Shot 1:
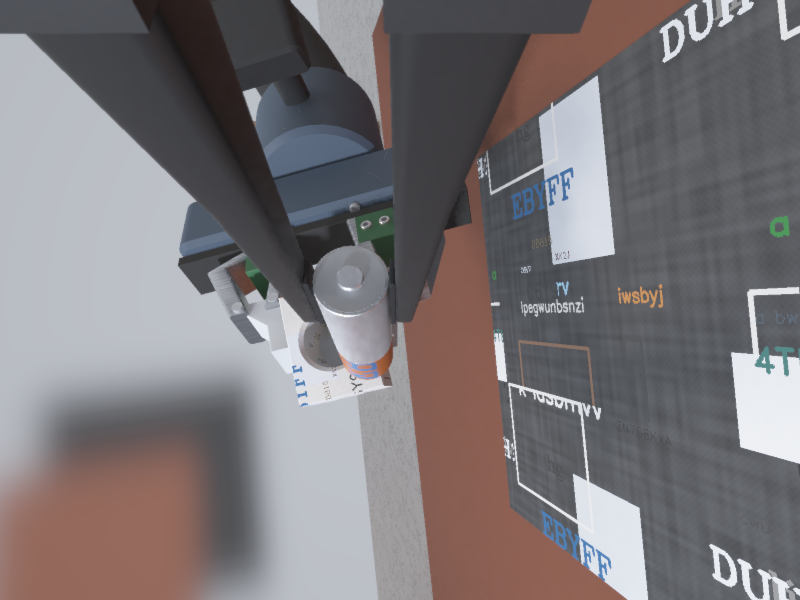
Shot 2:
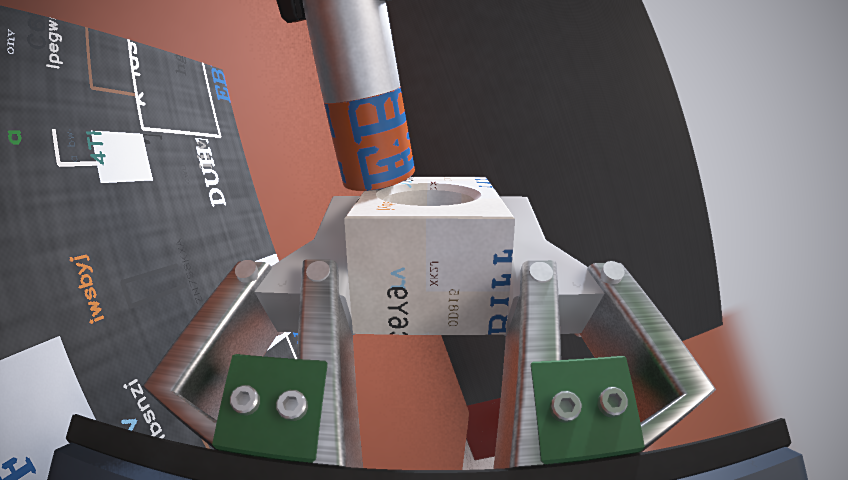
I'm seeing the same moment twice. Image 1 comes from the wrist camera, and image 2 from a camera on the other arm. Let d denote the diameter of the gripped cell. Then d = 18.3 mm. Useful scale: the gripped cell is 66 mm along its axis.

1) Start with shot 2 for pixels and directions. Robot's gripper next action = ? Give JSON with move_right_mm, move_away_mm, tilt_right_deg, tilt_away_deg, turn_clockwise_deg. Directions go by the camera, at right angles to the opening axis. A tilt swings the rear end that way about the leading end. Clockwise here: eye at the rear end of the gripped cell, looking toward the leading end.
{"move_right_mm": 11.8, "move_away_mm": -10.1, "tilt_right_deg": 9, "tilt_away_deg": 10, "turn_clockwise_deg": 0}
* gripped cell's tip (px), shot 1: (367, 354)
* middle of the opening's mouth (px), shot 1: (330, 338)
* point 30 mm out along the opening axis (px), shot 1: (306, 329)
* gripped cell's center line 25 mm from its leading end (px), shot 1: (362, 332)
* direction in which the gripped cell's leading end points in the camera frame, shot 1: [0.00, 0.37, 0.93]
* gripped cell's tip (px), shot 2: (378, 177)
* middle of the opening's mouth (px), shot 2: (428, 193)
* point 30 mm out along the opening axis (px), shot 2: (428, 59)
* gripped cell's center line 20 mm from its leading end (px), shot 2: (362, 99)
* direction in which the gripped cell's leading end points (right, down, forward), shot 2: [0.15, 0.86, 0.48]
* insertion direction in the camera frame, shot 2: [0.00, 0.95, 0.32]
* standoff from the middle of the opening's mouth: 2.1 mm
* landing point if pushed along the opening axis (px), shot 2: (379, 185)
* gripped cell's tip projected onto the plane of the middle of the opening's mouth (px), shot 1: (368, 355)
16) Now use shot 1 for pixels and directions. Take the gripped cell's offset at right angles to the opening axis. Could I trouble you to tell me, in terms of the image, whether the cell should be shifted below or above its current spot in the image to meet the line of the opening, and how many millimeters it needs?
Above, 6.1 mm
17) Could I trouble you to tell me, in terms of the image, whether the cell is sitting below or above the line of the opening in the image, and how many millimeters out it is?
Below, 6.1 mm
